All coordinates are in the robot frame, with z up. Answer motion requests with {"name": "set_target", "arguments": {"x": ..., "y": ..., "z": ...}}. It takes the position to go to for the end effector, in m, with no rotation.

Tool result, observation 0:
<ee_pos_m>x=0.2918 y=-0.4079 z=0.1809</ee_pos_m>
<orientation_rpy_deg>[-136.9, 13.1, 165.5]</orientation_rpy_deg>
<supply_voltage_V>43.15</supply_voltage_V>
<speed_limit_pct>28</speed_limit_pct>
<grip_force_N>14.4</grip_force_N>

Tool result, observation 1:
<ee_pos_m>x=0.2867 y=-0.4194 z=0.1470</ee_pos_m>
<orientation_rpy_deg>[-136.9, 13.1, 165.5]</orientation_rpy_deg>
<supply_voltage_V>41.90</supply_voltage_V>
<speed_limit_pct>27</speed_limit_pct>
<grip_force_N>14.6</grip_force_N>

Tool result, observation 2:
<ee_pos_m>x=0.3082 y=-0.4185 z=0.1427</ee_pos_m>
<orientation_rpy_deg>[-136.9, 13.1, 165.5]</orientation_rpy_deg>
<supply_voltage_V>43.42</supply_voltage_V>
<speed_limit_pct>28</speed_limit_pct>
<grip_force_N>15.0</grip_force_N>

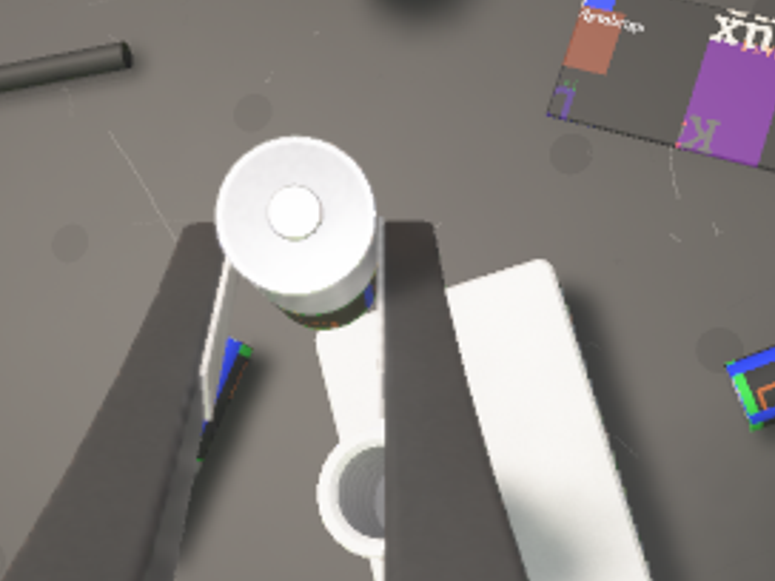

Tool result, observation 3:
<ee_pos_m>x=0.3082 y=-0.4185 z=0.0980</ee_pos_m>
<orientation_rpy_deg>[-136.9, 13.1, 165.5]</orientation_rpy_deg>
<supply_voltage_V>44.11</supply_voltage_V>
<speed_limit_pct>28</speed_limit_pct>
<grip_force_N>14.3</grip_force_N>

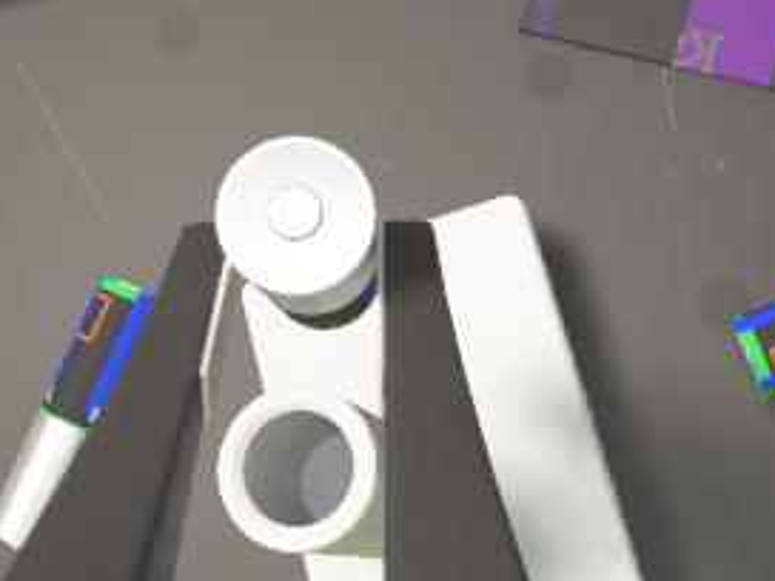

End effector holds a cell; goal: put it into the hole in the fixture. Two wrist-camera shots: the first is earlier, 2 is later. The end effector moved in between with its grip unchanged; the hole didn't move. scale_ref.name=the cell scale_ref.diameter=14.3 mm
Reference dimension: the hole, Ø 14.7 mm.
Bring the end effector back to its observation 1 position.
{"name": "set_target", "arguments": {"x": 0.2867, "y": -0.4194, "z": 0.1470}}

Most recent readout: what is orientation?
[-136.9, 13.1, 165.5]

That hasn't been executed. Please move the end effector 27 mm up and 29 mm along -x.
{"name": "set_target", "arguments": {"x": 0.2792, "y": -0.4185, "z": 0.1250}}
